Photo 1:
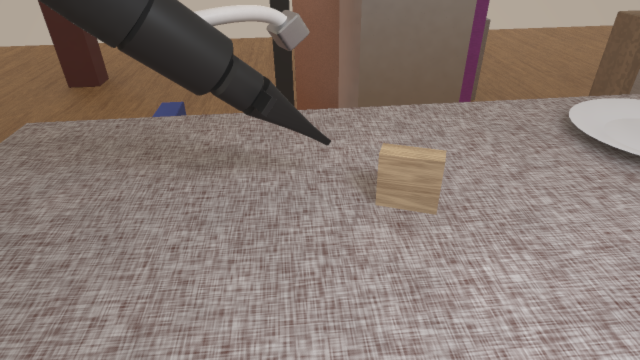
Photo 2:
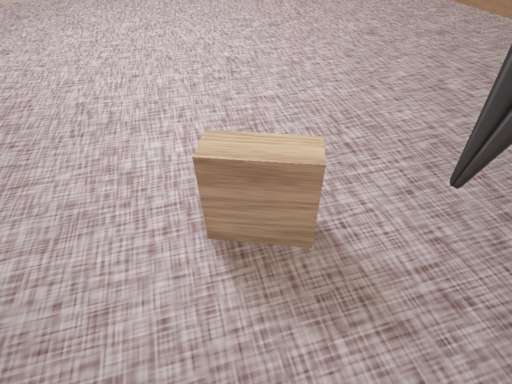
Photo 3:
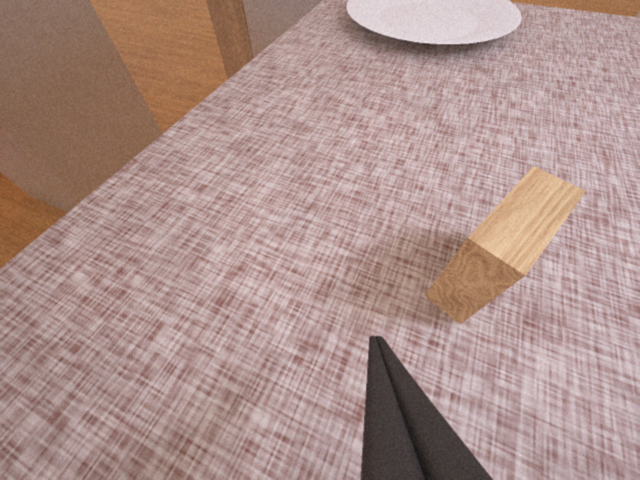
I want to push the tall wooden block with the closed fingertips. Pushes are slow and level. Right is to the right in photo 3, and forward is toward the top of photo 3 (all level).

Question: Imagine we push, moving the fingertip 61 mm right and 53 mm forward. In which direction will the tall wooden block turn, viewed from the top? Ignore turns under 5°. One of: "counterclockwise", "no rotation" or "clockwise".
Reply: clockwise
